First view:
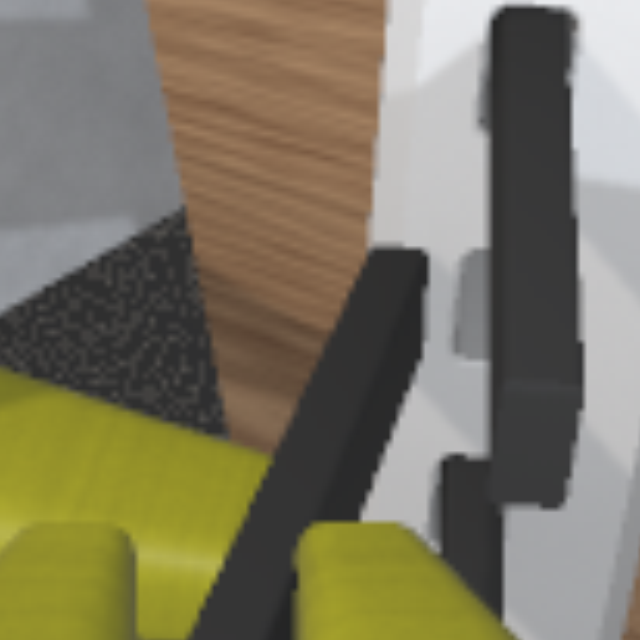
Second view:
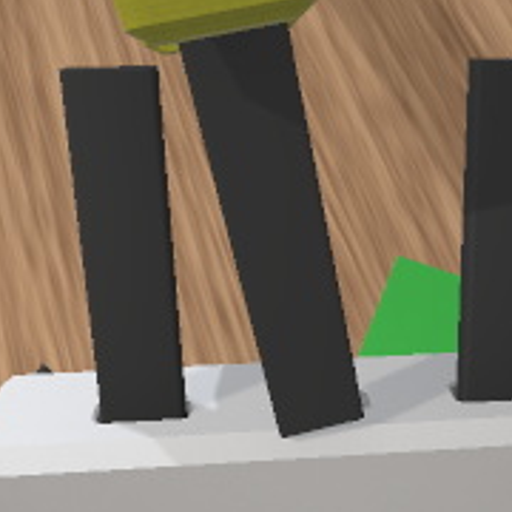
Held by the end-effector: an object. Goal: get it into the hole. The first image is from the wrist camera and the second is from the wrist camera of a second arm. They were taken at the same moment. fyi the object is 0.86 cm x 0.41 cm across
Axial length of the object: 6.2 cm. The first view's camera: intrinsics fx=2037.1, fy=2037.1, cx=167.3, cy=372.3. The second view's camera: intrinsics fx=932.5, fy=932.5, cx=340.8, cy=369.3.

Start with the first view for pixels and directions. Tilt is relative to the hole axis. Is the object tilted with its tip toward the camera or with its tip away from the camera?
It's tilted 11° with its tip away from the camera.
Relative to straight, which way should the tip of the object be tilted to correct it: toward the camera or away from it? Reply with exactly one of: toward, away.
toward
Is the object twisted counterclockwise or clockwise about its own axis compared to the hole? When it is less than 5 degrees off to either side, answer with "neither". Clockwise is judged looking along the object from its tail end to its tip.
neither
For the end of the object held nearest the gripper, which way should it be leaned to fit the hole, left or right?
right
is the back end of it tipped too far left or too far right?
left
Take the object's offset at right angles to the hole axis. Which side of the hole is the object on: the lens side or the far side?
the lens side
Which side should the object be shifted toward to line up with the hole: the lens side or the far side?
the far side
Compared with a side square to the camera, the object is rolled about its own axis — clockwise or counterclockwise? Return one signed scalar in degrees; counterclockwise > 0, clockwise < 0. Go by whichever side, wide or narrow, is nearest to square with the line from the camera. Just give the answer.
18
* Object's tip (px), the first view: x=396, y=302
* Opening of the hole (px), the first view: x=495, y=311
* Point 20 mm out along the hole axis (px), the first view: x=495, y=512
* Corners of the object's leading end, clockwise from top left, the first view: x=370, y=242, x=429, y=250, x=423, y=360, x=365, y=352
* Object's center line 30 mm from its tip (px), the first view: x=295, y=541
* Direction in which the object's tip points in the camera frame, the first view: [0.29, -0.49, 0.83]
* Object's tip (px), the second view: x=319, y=417
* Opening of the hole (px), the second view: x=324, y=399
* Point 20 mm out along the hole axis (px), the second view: x=320, y=216
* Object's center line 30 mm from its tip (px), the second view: x=254, y=131
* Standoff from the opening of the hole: 1 mm
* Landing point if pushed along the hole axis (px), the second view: x=320, y=427
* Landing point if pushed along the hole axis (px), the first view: x=397, y=291
